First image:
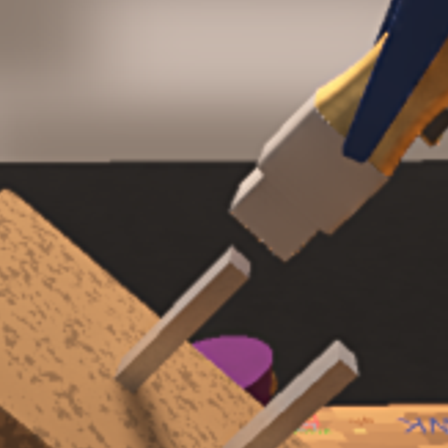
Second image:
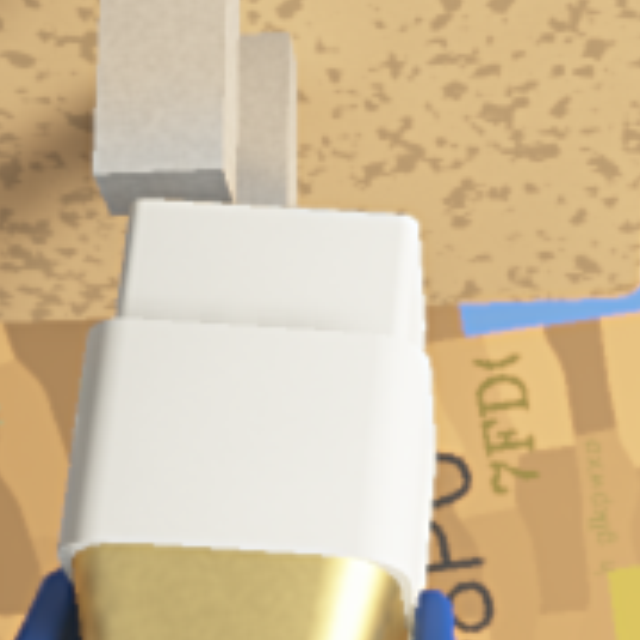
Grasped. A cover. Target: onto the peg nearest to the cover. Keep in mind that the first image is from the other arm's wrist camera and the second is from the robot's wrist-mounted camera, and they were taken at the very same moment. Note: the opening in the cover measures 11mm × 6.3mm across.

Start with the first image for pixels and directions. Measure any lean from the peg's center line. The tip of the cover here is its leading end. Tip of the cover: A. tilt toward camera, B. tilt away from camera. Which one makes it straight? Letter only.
A
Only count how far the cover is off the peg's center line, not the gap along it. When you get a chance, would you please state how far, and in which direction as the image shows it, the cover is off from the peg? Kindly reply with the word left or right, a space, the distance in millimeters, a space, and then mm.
left 2.6 mm
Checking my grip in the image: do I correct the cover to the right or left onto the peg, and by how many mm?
Right, 2.6 mm
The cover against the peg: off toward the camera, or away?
away
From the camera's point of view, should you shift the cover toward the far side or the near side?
The near side
